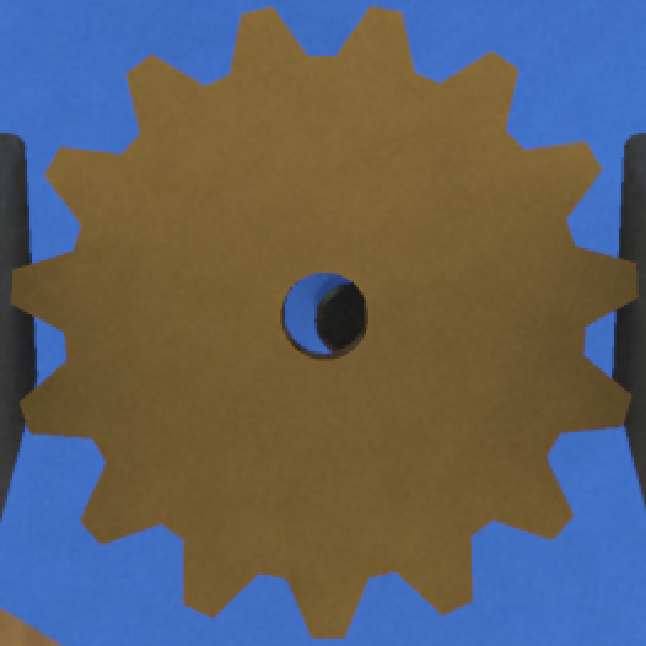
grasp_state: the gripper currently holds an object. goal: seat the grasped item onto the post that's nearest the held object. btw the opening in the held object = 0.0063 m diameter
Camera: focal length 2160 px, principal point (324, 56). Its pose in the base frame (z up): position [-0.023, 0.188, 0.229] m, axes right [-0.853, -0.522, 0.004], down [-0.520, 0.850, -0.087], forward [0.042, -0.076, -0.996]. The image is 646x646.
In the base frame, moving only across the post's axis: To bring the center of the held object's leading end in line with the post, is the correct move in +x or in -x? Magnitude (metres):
-x, 0.002 m
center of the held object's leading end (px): (324, 312)
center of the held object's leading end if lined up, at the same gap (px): (352, 321)
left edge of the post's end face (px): (321, 320)

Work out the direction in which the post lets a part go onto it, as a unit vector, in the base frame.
[0.00, 0.00, -1.00]

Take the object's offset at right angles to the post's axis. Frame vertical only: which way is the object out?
Toward the top

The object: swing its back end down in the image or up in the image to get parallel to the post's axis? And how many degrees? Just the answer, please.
0 degrees

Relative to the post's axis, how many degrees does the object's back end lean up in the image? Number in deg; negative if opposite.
0

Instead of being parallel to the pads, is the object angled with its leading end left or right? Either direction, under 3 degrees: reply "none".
none
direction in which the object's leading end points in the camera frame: [0.00, 0.10, 1.00]
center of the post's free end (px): (352, 320)
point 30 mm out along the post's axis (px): (360, 336)
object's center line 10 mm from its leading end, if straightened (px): (325, 316)
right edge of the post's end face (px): (383, 320)
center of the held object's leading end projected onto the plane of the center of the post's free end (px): (324, 311)
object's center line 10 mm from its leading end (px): (324, 315)
